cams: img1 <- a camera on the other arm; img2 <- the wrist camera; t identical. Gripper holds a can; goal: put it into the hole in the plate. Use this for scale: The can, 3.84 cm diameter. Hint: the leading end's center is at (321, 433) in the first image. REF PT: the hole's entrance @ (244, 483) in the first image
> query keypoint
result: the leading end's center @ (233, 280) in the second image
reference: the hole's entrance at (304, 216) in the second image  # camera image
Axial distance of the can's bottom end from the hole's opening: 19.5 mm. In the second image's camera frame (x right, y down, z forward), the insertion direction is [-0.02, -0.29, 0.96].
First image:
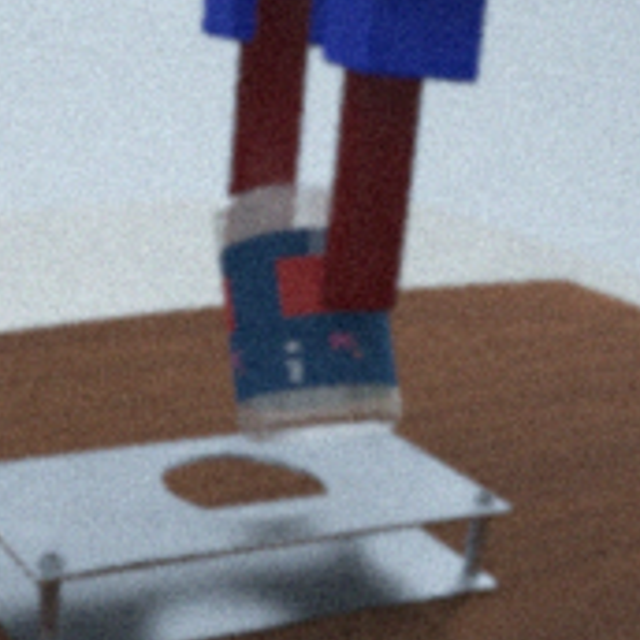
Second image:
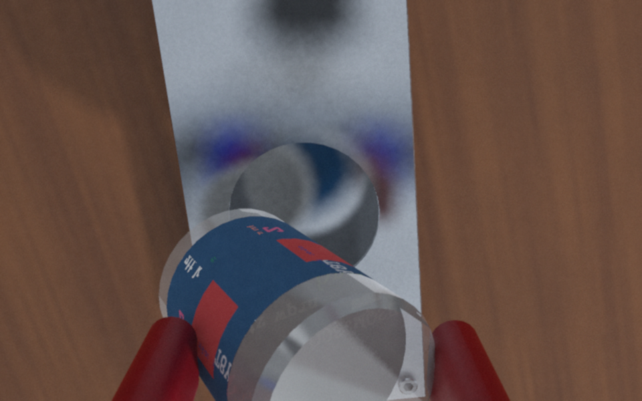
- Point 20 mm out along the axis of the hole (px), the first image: (251, 408)
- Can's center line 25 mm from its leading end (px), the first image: (308, 329)
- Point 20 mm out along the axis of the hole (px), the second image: (304, 242)
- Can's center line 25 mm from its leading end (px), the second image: (276, 323)
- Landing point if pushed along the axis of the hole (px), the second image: (241, 251)
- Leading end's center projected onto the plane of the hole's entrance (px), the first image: (312, 508)
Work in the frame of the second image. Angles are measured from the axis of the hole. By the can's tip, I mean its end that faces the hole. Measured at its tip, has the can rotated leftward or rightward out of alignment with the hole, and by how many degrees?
Leftward, 28°
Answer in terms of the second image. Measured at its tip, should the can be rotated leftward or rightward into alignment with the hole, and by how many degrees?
Rightward, 28°
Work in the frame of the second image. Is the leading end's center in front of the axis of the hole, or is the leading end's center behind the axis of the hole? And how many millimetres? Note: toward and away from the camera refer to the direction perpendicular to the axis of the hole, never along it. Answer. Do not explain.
12.9 mm behind
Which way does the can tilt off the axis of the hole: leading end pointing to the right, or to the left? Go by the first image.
Right
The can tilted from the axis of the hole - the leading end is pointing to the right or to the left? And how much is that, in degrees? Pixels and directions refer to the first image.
13° right
